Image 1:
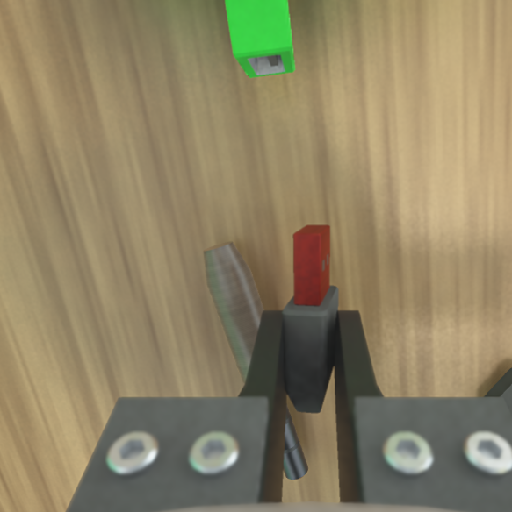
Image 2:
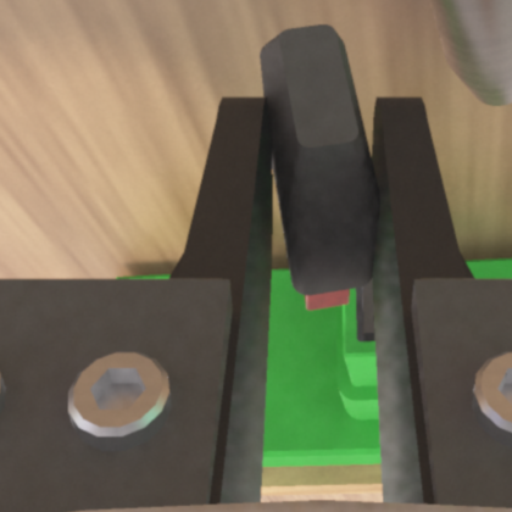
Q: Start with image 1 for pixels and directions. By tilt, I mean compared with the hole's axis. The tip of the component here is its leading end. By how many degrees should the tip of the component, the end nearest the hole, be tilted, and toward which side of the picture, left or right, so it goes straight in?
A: 6.6° to the left

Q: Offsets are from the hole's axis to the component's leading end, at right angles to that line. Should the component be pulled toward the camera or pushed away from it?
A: pushed

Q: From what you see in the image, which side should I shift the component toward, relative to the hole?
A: The left

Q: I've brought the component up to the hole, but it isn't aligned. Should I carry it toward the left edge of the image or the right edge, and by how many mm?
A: The left edge, 4 mm
